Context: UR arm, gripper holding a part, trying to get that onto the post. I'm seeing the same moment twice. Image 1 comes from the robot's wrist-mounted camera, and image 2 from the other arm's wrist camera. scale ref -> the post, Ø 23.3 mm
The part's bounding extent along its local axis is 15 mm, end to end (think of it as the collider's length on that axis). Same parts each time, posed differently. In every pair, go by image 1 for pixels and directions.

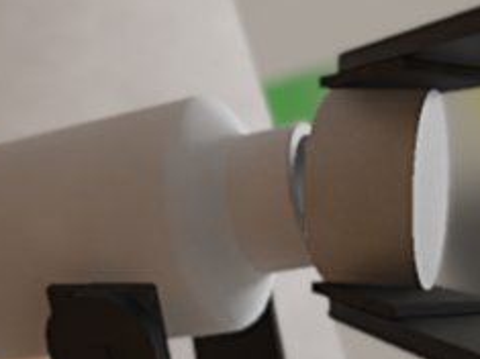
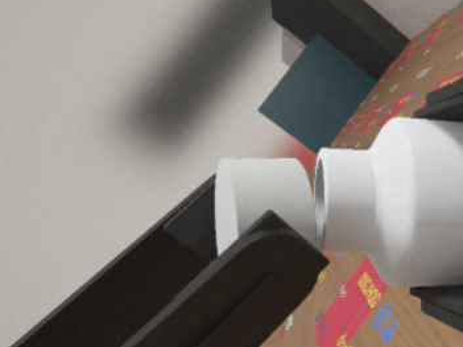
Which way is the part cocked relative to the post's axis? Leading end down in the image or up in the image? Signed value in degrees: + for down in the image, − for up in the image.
-13
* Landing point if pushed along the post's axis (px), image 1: (305, 190)

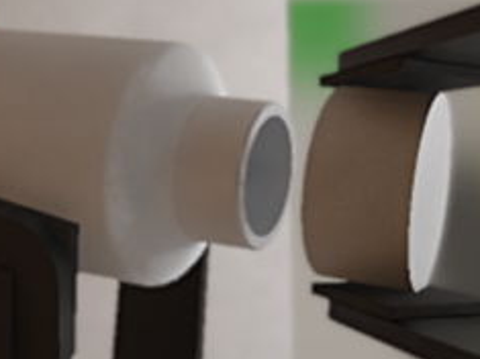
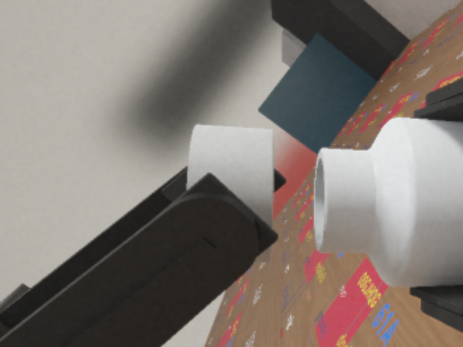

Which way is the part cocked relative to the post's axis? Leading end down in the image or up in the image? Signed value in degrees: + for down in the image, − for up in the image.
0
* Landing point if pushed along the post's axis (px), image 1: (271, 172)

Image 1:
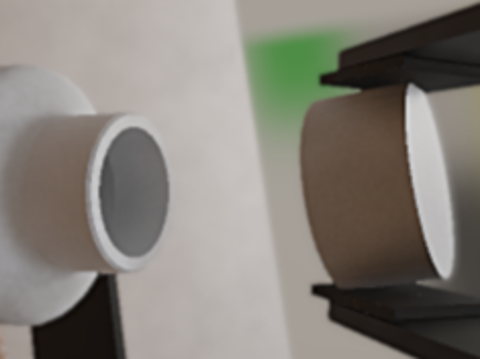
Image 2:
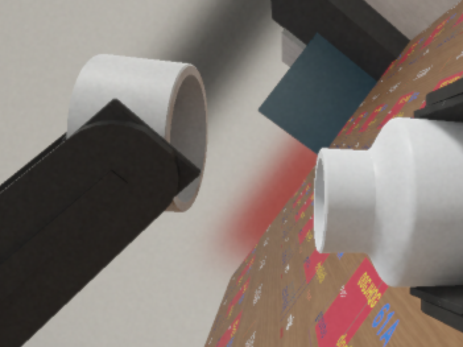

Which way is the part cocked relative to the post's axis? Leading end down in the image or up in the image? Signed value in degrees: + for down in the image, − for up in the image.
+8
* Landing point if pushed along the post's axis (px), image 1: (179, 196)

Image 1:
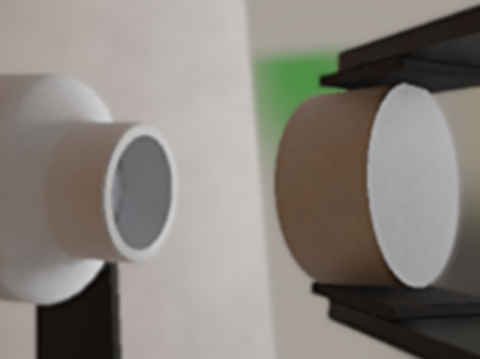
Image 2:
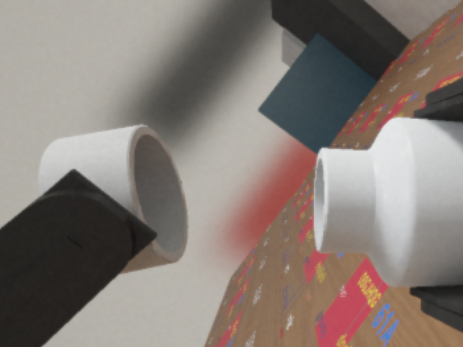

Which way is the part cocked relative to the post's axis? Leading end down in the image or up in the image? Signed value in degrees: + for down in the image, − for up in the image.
+4
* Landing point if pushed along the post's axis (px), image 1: (145, 181)

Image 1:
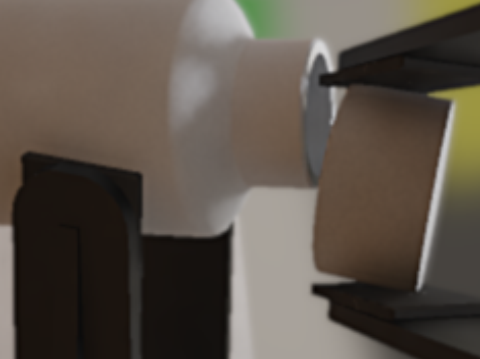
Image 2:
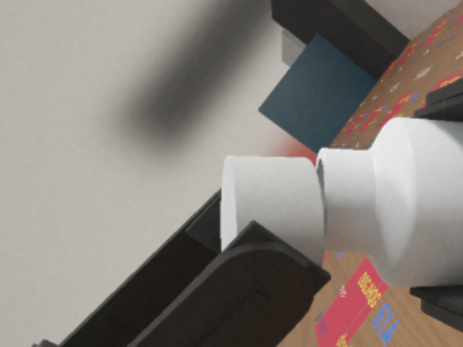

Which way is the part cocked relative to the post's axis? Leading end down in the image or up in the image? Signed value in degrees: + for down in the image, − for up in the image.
-9
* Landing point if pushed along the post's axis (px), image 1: (315, 176)

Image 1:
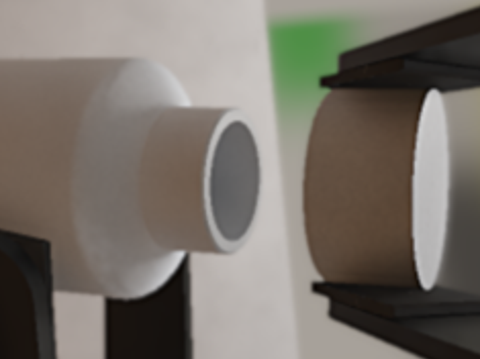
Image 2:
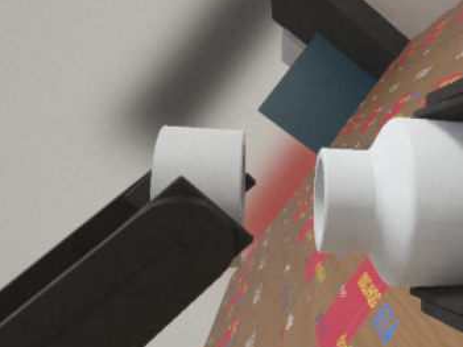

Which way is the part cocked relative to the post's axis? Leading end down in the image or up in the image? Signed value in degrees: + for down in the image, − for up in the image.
0
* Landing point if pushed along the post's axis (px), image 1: (236, 180)
